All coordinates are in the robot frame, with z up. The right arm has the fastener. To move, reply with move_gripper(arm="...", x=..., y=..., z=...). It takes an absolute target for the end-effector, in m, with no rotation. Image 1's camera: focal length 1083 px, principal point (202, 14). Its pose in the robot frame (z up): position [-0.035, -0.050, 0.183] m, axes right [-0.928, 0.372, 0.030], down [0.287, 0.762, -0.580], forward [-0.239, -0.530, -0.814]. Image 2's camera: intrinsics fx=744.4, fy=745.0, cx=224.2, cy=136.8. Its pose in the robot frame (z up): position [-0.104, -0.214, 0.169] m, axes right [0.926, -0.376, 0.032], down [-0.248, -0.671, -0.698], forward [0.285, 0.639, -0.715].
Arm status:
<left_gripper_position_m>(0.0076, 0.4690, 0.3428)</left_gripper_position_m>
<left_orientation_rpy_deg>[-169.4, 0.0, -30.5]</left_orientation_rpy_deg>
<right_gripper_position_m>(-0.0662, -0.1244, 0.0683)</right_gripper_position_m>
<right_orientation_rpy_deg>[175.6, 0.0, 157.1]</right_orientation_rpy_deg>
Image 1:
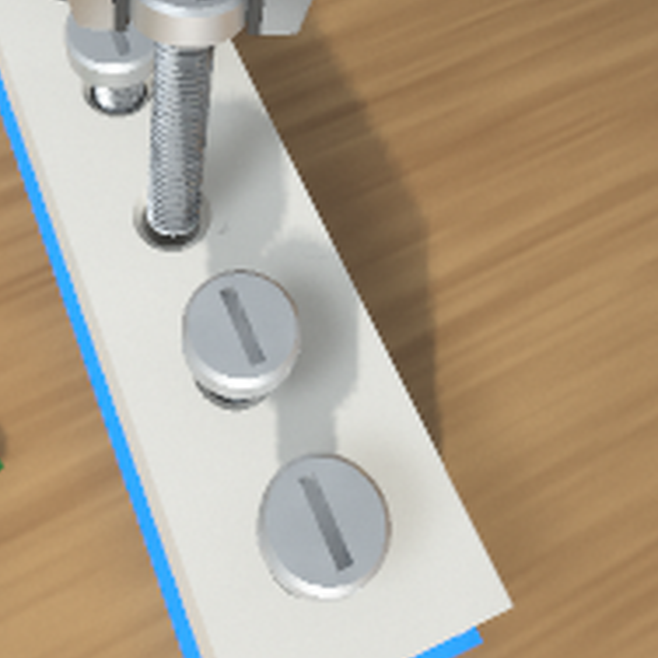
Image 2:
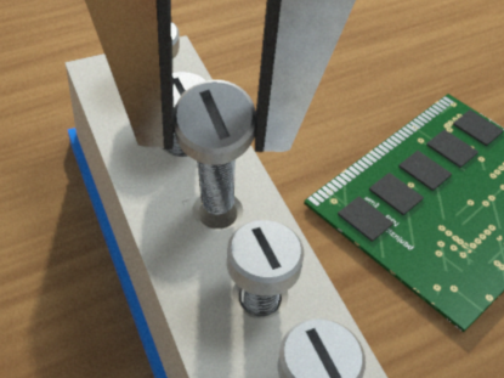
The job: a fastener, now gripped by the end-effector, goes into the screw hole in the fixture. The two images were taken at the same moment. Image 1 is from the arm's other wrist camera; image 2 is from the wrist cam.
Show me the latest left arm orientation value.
[-169.4, 0.0, -30.5]

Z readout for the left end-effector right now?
0.3428

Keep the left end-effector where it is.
move_gripper(arm="left", x=0.0076, y=0.4690, z=0.3428)

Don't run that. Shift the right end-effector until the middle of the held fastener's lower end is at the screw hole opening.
move_gripper(arm="right", x=-0.0666, y=-0.1257, z=0.0660)
